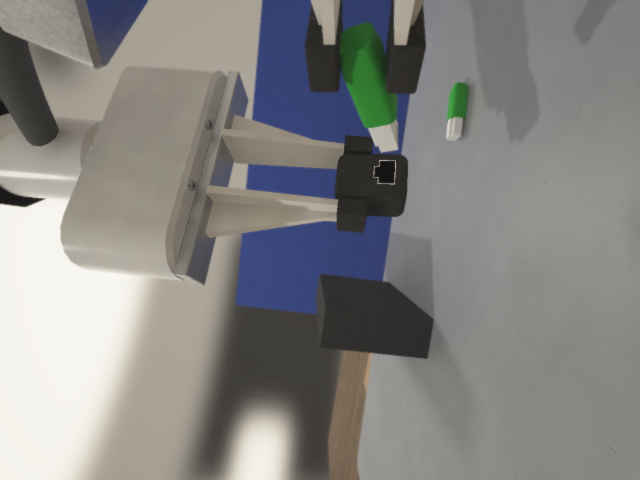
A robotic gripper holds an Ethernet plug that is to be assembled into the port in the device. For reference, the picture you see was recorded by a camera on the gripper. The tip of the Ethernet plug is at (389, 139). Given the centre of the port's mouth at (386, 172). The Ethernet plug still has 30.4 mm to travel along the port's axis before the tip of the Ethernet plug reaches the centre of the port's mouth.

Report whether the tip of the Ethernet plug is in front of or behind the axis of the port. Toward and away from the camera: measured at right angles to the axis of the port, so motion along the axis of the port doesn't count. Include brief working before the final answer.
Tip at (389, 139), port at (386, 172)
Gap along the axis ≈ 30.4 mm
Pushed straight in, it lands at (387, 179)
Its miss has a component of 7.7 px toward the viewer
Scale that way ≈ 1.83 px/mm
Offset = 7.7 / 1.83 = 4.2 mm
Final answer: in front

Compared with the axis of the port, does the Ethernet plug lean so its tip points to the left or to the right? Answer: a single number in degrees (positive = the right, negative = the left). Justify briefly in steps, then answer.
Tip at (389, 139)
30 mm back along its center line: (369, 78)
If it were straight, that would be at (393, 77)
The difference has a component of 24.8 px to the left
At about 3.27 px/mm, that's 24.8 / 3.27 = 7.6 mm
Its back end leans asin(7.6 / 30) = 15° that way, so its tip points to the right
Final answer: 15
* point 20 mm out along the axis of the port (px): (388, 146)
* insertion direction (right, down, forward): [0.12, 0.34, 0.93]
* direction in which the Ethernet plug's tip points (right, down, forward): [0.37, 0.37, 0.85]
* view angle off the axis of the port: 32 degrees
